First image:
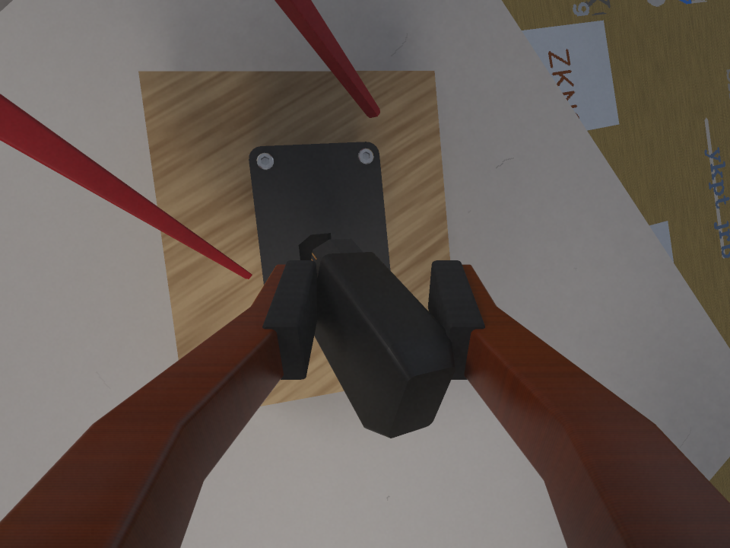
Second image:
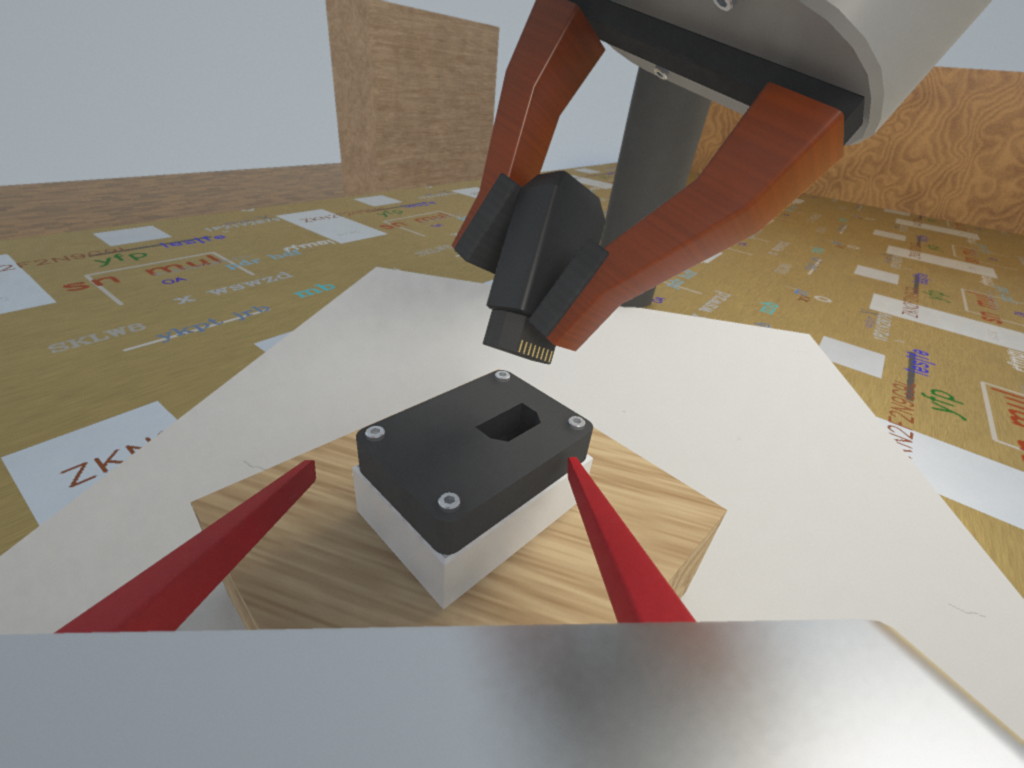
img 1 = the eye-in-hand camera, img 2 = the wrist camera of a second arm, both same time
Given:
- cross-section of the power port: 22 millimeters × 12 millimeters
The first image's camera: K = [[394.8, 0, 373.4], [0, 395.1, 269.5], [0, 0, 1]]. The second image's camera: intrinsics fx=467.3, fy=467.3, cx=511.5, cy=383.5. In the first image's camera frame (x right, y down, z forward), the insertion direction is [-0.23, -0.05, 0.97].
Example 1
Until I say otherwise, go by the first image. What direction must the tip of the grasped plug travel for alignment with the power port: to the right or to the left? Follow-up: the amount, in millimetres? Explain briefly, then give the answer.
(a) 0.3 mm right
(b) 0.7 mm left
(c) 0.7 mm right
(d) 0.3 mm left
Tip at (326, 270), power port at (317, 264)
Gap along the axis ≈ 25.1 mm
Pushed straight in, it lands at (319, 266)
Its miss has a component of 1.8 px to the right
Scale that way ≈ 2.75 px/mm
Offset = 1.8 / 2.75 = 0.7 mm
=> b
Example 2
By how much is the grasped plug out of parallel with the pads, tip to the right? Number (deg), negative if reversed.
-27
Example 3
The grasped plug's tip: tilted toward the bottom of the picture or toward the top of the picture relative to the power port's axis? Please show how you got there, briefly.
Tip at (326, 270)
50 mm back along its center line: (414, 393)
If it were straight, that would be at (357, 285)
The difference has a component of 120.8 px toward the bottom of the picture
At about 5.03 px/mm, that's 120.8 / 5.03 = 24.0 mm
Its rear end leans asin(24.0 / 50) = 29° that way, so its tip points toward the top of the picture
=> Up
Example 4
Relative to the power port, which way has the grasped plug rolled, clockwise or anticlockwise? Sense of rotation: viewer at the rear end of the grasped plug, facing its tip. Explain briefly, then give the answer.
Across its tip, its midline runs from (308, 271) to (344, 269)
Matched to the power port, that would run from (308, 274) to (344, 267)
So it's rolled about 8° clockwise
=> Clockwise
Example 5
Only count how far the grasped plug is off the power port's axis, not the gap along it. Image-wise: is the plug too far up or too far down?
Too far down
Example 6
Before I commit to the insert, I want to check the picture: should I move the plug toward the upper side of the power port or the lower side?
Move it toward the upper side in the picture.
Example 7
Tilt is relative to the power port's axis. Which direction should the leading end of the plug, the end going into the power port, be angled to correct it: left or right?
right
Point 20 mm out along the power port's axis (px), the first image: (323, 267)
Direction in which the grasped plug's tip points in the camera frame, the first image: [-0.46, -0.52, 0.72]
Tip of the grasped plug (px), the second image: (520, 355)
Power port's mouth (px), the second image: (512, 423)
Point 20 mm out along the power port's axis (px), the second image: (518, 371)
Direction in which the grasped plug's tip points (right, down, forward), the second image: [-0.27, 0.96, 0.01]
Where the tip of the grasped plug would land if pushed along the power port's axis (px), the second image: (512, 421)
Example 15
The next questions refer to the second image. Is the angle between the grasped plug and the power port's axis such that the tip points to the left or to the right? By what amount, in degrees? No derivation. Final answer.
9° left
